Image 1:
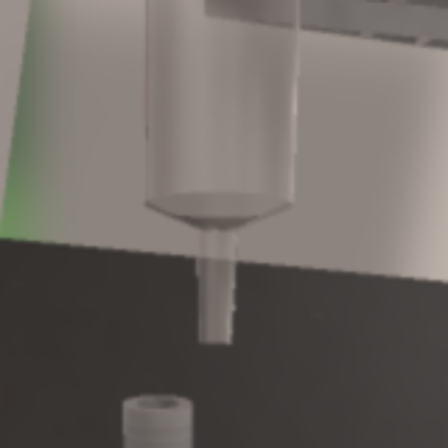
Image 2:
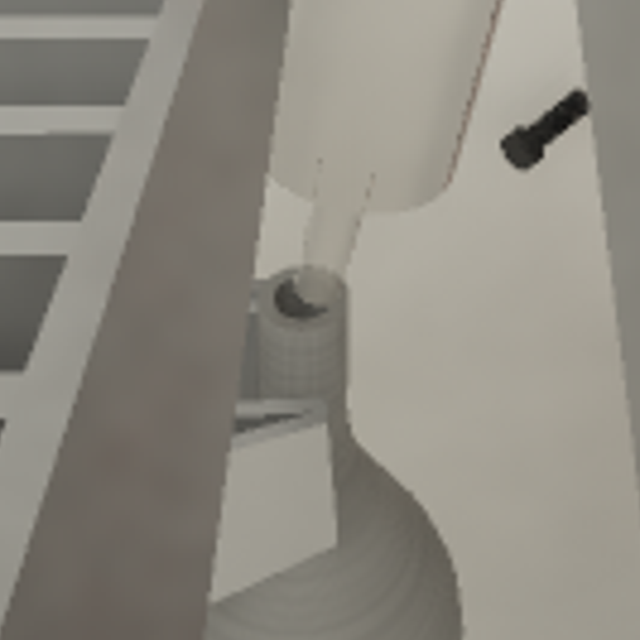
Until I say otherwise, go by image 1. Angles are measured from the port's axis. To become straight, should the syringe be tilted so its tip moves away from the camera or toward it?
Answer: It should be tilted so its tip moves away from the camera.
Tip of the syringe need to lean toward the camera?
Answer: No
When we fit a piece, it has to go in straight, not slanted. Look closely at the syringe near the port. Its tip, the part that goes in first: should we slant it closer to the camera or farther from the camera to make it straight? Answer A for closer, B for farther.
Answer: B
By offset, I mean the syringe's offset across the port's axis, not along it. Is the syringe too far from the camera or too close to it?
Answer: Too far from the camera, by 1 mm.
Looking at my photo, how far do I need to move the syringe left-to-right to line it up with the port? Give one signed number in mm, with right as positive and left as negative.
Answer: -8 mm
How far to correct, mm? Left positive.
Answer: 8 mm
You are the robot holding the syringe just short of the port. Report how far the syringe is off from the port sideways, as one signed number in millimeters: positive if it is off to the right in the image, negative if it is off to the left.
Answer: +8 mm
